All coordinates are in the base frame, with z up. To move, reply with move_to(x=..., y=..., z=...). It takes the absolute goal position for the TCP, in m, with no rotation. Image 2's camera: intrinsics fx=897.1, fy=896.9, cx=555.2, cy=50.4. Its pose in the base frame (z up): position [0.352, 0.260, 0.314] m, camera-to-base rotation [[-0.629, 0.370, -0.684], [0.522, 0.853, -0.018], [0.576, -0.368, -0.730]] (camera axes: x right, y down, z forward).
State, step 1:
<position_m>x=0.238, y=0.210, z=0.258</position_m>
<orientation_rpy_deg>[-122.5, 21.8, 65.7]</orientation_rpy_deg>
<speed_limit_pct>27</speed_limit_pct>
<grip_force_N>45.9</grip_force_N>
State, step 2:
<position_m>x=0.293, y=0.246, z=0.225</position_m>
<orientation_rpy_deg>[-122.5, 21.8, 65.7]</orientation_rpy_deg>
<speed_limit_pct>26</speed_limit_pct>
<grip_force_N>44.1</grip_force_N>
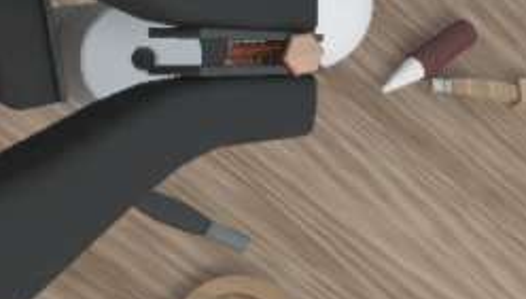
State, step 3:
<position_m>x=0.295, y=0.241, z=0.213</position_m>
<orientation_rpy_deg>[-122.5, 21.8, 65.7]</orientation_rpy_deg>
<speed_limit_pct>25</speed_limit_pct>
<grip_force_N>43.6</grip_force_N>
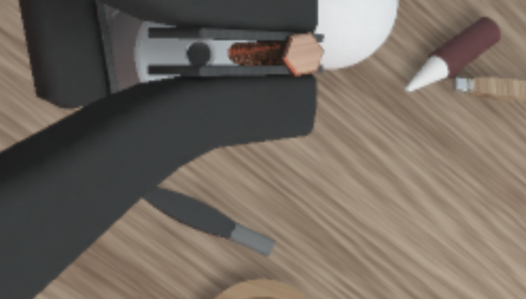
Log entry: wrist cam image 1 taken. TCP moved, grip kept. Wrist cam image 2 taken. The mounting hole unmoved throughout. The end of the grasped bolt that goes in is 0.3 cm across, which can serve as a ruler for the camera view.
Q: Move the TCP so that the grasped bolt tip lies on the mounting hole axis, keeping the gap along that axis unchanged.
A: move_to(x=0.295, y=0.241, z=0.213)
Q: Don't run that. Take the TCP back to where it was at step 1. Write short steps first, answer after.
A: Now at x=0.295, y=0.241, z=0.213
Move by x=-0.057, y=-0.031, z=0.045
x: 0.295 - 0.057 = 0.238
y: 0.241 - 0.031 = 0.210
z: 0.213 + 0.045 = 0.258
So: move_to(x=0.238, y=0.210, z=0.258)
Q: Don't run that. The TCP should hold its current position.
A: move_to(x=0.295, y=0.241, z=0.213)
